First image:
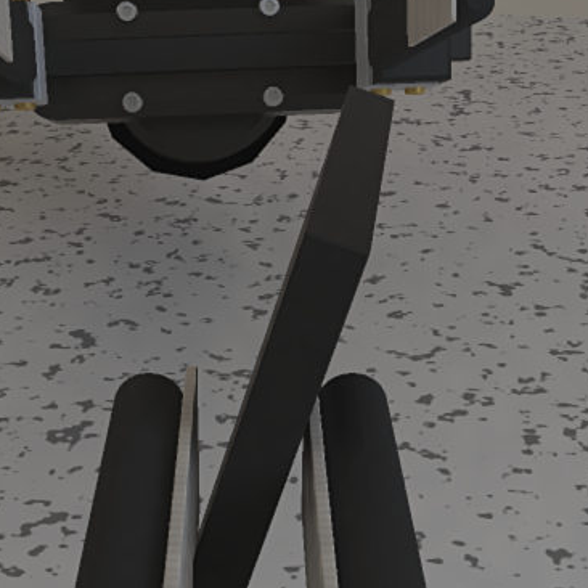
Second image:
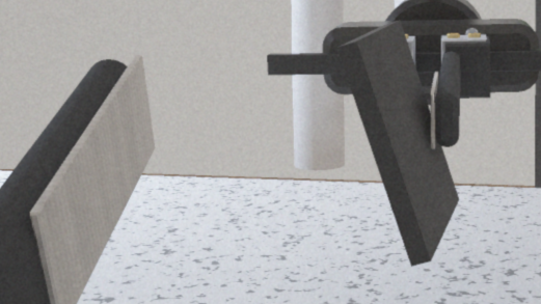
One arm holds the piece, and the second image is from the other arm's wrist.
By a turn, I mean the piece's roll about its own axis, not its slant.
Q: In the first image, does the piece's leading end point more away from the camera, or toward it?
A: away
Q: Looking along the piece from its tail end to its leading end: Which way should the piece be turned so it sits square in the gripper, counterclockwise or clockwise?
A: counterclockwise
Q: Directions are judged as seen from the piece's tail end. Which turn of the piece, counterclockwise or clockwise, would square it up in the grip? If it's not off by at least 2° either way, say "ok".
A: counterclockwise
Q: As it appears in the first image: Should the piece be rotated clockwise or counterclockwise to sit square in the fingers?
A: counterclockwise
